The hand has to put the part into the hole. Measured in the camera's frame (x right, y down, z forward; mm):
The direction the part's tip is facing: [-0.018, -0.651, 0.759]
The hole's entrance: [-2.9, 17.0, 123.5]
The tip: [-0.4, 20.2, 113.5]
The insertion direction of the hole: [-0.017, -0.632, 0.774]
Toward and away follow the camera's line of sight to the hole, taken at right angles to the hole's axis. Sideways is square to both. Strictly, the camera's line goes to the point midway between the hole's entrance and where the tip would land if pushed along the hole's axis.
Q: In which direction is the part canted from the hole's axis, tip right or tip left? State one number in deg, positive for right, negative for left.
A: 0
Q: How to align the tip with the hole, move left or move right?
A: left
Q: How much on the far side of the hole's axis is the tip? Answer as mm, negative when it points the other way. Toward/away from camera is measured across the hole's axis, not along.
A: -3.8
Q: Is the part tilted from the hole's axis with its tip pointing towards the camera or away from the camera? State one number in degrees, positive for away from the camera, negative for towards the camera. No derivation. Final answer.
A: -1
